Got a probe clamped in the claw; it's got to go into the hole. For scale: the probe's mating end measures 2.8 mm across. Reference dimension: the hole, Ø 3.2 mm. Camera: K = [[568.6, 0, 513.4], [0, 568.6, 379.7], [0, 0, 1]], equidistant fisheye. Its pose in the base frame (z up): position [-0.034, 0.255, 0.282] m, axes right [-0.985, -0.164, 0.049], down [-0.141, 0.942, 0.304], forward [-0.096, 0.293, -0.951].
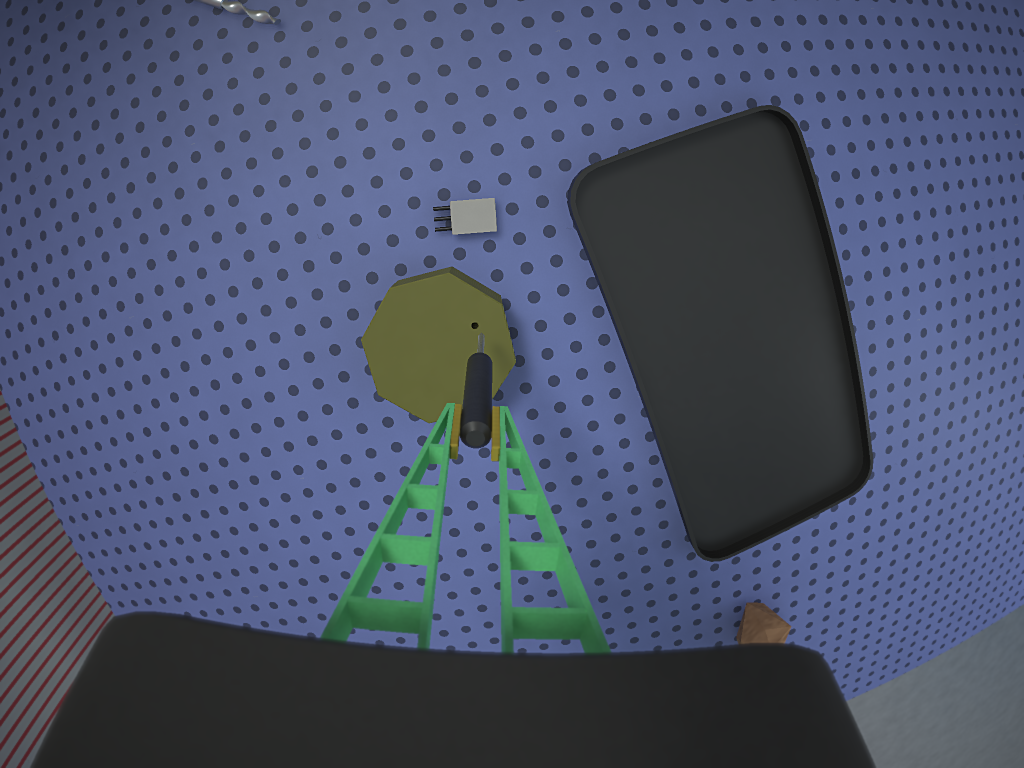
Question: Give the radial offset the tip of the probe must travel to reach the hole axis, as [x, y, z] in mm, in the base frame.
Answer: [3.2, 0.2, 0.0]
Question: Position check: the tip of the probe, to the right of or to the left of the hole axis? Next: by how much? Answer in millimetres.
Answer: 3.2 mm right
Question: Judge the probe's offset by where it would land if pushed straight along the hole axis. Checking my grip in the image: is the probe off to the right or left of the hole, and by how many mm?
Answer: Right, 3.2 mm
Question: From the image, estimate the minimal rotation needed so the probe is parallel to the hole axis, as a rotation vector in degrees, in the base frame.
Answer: [9, 0, 0]
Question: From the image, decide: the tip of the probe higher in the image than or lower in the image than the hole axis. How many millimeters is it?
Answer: 0.4 mm lower
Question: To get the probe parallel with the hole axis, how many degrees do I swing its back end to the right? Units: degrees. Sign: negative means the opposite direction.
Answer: 1
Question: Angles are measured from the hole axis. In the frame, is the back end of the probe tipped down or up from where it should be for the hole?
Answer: down
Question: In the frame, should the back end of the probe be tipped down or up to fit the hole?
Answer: up
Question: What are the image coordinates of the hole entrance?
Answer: (474, 325)
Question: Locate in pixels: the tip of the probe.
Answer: (481, 332)
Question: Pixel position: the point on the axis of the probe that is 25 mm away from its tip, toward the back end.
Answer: (480, 356)
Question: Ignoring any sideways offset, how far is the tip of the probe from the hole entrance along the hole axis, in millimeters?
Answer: Hard to tell when looking along the axis: roughly 8 to 35 mm. A side view would help.
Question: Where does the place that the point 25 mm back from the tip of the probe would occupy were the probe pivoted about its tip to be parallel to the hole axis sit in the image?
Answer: (481, 347)
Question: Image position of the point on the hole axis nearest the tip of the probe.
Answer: (474, 332)
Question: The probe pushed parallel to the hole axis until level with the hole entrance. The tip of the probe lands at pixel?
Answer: (481, 326)
